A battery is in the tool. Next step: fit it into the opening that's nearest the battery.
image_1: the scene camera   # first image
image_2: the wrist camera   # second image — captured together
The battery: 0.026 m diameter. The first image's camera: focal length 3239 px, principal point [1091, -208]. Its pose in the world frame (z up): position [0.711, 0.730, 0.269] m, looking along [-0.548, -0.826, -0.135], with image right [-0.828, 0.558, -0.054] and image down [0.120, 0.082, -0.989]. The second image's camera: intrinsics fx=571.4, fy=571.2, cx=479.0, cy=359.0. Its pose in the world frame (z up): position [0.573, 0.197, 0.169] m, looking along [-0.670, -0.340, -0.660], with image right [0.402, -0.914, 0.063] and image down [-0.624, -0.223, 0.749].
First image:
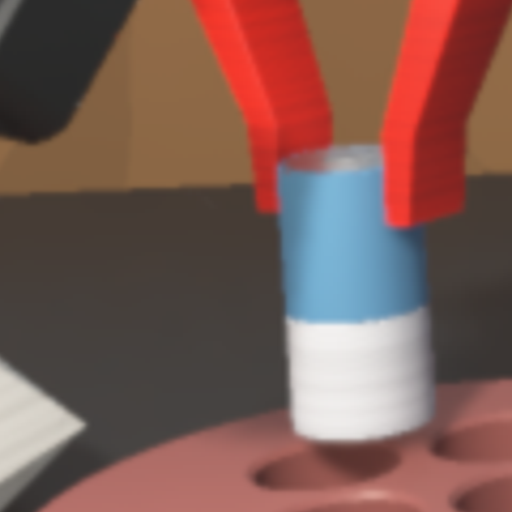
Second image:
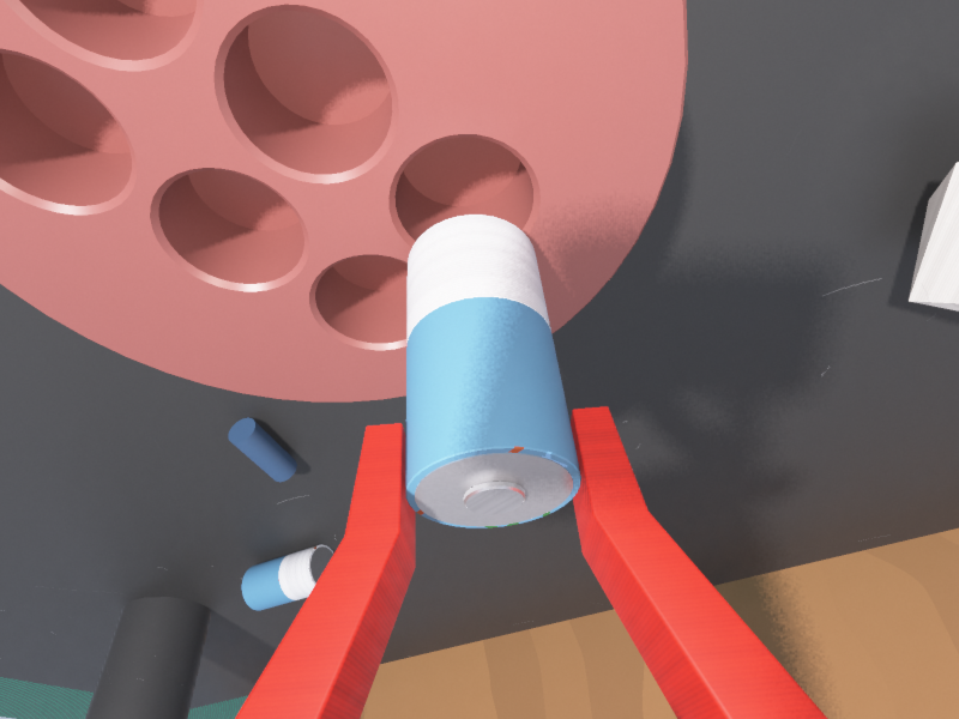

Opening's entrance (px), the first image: [327, 463]
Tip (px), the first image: [365, 421]
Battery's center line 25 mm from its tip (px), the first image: [356, 290]
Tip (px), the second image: [471, 266]
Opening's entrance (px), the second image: [465, 206]
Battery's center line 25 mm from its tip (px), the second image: [481, 362]
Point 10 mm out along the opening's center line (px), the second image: [467, 237]
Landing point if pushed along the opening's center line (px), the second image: [470, 252]
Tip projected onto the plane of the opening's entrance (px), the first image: [367, 444]
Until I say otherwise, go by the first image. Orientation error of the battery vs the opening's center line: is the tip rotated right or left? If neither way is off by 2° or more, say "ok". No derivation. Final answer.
ok
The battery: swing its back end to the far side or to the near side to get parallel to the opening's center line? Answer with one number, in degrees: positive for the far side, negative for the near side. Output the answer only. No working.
-2
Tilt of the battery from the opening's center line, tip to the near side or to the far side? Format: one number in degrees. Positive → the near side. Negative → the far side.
2
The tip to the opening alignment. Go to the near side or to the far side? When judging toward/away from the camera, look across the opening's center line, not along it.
Near side
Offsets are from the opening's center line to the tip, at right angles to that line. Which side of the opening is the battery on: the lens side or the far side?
the far side
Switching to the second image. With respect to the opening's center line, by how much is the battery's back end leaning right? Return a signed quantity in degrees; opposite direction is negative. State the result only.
0
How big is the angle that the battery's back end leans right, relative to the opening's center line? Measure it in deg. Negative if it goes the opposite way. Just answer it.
0
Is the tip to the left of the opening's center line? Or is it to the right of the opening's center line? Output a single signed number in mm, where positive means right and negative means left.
0
